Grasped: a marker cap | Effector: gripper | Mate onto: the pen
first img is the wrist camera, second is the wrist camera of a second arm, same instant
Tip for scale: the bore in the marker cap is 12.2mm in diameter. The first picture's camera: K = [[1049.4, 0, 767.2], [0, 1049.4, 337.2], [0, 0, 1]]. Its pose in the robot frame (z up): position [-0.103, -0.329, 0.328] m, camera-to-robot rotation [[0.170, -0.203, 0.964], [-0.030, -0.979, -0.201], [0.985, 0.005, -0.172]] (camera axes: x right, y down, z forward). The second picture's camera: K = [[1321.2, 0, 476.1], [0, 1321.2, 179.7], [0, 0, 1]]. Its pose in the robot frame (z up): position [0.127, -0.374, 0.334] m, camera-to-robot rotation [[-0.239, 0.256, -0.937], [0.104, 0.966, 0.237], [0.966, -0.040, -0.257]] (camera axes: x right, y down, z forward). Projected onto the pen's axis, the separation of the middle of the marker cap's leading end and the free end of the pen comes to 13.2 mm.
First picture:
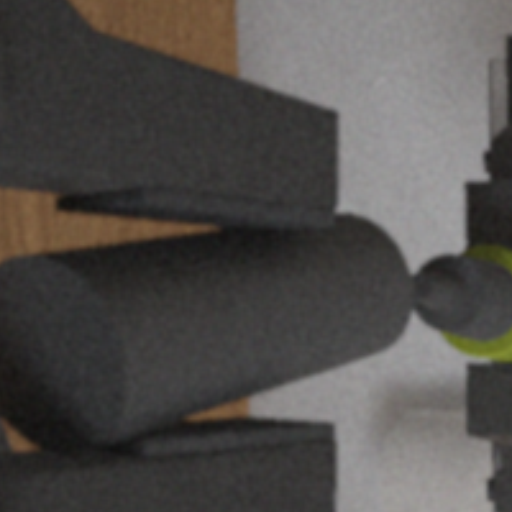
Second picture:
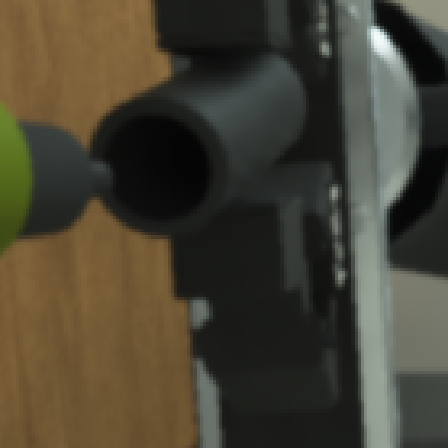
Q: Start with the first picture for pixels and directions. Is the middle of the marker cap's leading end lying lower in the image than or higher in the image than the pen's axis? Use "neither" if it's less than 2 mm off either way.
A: neither

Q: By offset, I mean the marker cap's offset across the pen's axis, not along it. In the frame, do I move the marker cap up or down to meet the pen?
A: up

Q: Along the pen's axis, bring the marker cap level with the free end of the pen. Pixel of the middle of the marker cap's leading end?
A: [408, 296]

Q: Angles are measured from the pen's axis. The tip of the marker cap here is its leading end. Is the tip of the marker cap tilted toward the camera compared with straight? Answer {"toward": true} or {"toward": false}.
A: {"toward": true}

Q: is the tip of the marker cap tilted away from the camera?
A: no

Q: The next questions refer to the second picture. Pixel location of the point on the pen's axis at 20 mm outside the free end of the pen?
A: [200, 180]

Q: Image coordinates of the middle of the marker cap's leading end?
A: [157, 168]

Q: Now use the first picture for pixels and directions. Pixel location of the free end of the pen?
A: [419, 285]

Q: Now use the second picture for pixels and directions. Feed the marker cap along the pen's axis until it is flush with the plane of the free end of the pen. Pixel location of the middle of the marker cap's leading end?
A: [85, 167]

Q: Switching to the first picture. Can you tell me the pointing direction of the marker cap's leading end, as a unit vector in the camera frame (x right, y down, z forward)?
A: [0.30, -0.20, 0.93]

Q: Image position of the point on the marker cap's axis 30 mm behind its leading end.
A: [111, 341]

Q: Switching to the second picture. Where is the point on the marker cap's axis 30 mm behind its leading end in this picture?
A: [235, 112]

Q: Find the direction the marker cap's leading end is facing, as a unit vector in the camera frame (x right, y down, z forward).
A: [-0.11, 0.25, -0.96]

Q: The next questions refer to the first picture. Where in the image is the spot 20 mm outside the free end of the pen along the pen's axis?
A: [333, 265]

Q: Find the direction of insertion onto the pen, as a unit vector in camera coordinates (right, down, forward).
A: [0.12, 0.06, 0.99]

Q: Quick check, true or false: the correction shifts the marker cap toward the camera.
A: True

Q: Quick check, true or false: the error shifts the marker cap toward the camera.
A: False

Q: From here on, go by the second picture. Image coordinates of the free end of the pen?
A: [97, 180]

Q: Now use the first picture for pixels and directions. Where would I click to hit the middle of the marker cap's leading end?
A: [353, 285]
